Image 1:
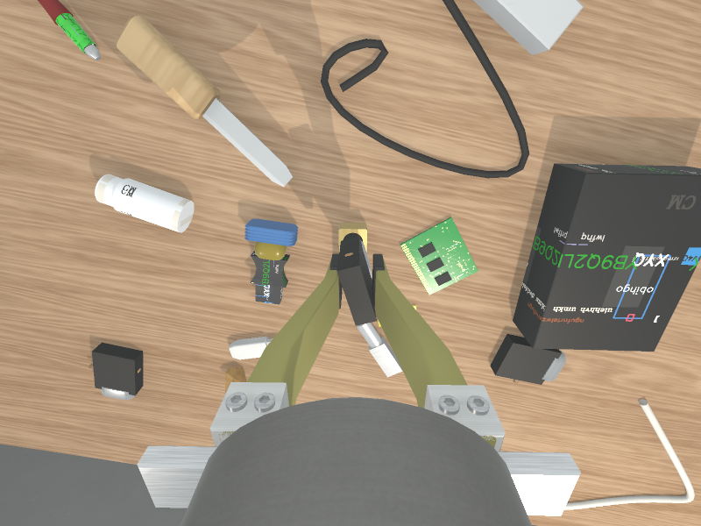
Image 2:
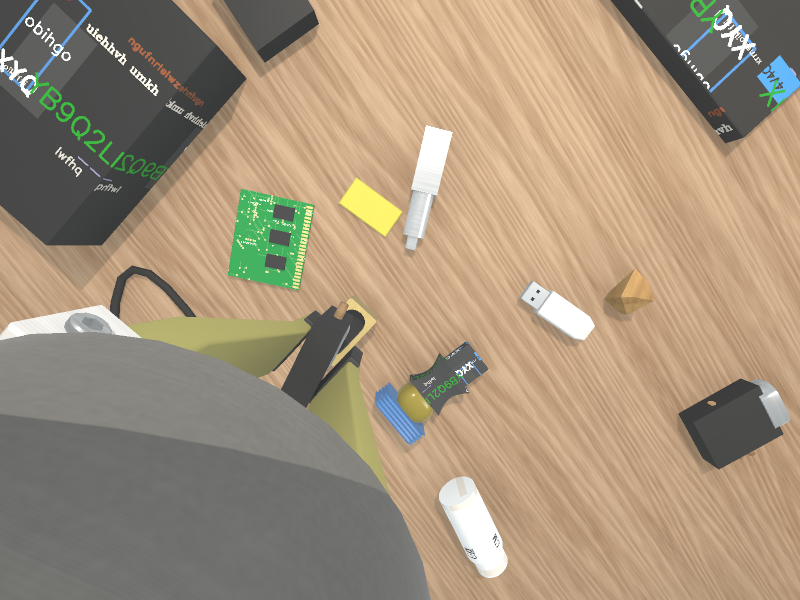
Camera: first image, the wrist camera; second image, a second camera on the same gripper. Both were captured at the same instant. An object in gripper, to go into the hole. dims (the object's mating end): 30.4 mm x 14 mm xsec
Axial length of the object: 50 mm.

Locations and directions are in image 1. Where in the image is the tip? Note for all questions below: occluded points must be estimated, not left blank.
(357, 258)
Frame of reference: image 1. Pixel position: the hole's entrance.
(352, 253)
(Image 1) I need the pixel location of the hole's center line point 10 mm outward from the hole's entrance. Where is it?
(352, 258)
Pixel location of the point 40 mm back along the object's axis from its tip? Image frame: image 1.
(357, 288)
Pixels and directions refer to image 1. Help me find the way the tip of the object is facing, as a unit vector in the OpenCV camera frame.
[0.02, -0.43, 0.90]
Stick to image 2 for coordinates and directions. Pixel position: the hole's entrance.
(342, 332)
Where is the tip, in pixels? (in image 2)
(330, 338)
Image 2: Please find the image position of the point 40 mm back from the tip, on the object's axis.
(313, 361)
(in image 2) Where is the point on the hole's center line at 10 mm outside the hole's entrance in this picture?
(339, 336)
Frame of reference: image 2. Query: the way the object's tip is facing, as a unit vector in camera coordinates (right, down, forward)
[-0.02, -0.14, 0.99]
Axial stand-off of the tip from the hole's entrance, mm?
14.8 mm
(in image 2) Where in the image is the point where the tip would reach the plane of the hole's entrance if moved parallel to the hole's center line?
(334, 331)
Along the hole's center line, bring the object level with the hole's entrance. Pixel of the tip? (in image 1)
(357, 249)
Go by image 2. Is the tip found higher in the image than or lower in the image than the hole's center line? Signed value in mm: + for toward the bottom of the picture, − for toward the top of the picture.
-0.5
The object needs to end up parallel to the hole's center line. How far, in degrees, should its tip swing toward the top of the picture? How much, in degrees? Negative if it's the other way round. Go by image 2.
0
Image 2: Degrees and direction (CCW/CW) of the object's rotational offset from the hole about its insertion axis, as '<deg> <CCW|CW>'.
16 CCW
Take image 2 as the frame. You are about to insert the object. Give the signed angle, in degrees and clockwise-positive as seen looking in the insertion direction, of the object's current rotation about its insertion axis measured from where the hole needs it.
-16°
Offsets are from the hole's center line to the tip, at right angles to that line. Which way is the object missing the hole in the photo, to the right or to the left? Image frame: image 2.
It's missing it to the left.
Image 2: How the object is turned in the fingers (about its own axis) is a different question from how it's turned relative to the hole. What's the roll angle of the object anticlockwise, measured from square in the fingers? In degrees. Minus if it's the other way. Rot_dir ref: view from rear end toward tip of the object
16
